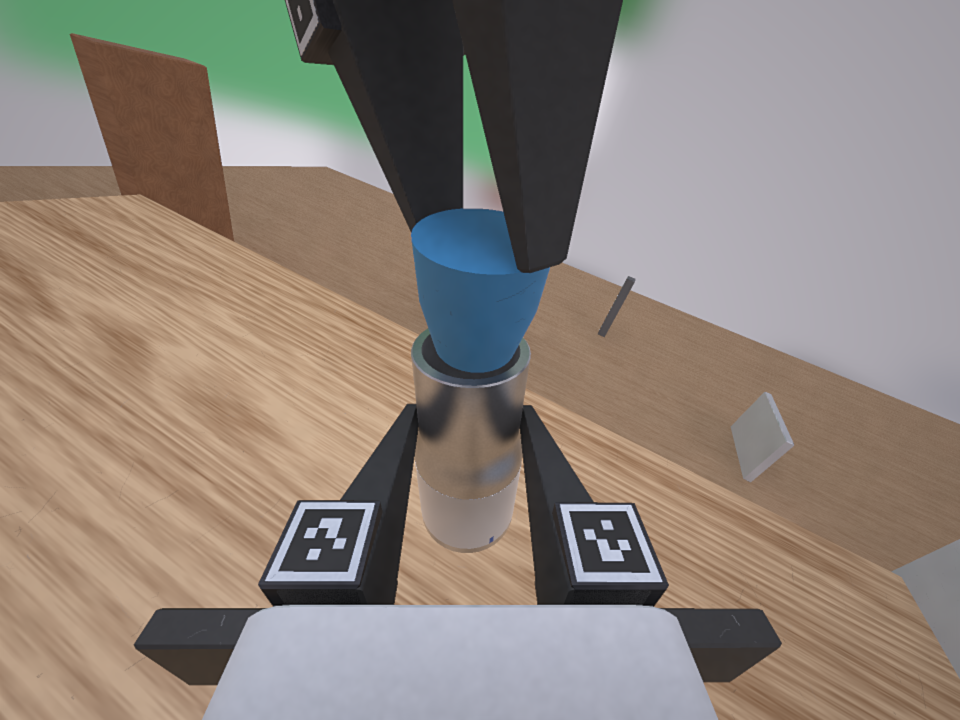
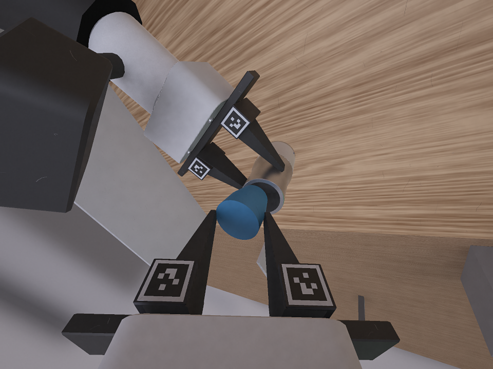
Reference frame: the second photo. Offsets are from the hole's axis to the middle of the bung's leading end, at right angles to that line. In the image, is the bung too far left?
Yes
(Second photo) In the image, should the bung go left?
No
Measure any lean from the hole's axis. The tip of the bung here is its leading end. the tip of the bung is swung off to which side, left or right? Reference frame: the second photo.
right
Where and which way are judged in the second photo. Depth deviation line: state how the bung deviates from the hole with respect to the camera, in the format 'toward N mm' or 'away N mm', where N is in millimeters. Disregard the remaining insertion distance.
toward 1.5 mm
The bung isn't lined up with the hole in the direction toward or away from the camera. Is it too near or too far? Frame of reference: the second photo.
Too near
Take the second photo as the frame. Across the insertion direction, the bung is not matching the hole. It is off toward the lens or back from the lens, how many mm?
Toward the lens, 1.5 mm.
